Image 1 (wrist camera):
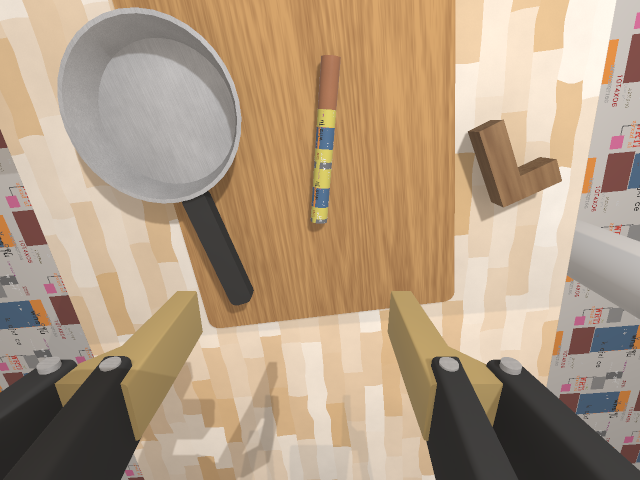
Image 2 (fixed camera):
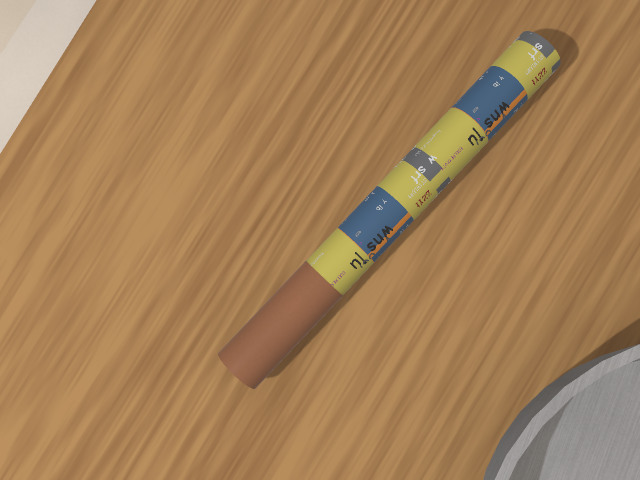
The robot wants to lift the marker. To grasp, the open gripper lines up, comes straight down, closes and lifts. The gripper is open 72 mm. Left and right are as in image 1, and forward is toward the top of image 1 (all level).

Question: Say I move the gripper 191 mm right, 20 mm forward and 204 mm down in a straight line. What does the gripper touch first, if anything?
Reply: The L-shaped part
